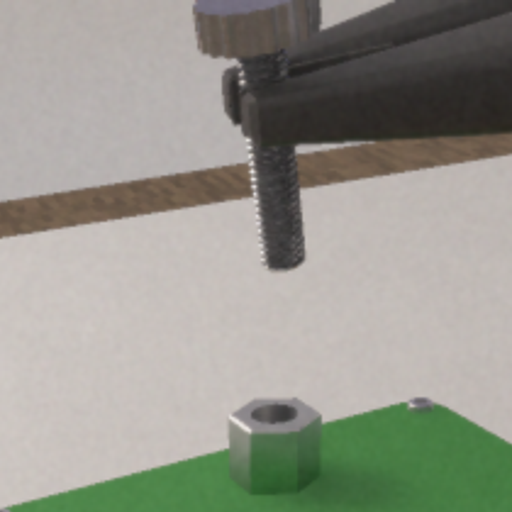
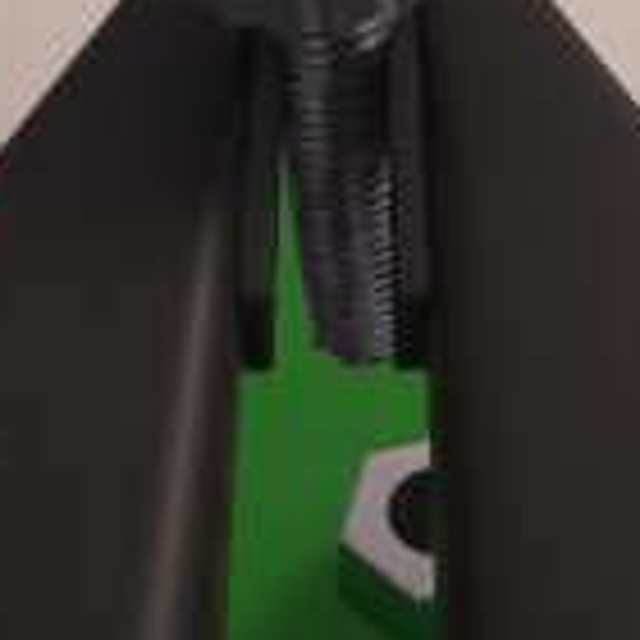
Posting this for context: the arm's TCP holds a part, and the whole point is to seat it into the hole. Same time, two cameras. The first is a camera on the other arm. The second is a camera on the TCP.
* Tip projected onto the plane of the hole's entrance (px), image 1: (283, 429)
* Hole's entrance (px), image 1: (274, 413)
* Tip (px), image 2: (363, 328)
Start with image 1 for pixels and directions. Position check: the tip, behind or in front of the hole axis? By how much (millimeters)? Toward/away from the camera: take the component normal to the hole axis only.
7 mm in front
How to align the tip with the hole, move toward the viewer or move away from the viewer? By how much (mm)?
7 mm away
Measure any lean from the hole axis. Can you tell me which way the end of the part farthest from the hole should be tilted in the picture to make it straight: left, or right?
Right
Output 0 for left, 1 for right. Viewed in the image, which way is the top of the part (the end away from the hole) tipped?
0
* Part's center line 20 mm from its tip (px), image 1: (271, 146)
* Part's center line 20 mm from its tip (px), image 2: (342, 135)
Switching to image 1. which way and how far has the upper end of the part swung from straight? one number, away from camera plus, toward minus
-7°
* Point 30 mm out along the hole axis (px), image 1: (274, 256)
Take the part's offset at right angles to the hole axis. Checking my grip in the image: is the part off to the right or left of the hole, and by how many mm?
Right, 2 mm
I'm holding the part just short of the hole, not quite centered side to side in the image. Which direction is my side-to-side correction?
Leftward.
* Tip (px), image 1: (284, 262)
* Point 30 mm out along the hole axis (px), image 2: (470, 336)
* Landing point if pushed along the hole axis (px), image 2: (350, 510)
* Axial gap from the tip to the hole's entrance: 31 mm
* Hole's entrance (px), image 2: (441, 511)
